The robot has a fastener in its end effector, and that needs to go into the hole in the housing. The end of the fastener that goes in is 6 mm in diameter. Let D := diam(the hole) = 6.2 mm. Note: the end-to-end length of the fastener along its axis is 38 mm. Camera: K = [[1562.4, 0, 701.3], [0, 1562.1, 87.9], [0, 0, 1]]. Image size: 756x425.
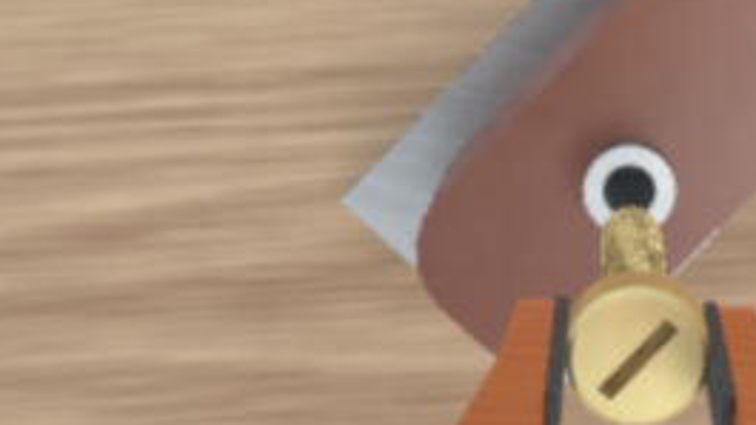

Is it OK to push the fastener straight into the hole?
Yes. It's lined up and straight, so slide it straight in.
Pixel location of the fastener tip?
(631, 234)
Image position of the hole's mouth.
(629, 191)
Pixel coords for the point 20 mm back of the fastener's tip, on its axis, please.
(634, 292)
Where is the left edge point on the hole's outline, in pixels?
(601, 191)
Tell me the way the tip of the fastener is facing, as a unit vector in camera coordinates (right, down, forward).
[-0.06, -0.16, 0.98]
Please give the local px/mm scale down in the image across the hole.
8.6
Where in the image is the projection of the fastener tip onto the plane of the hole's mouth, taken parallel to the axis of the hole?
(629, 190)
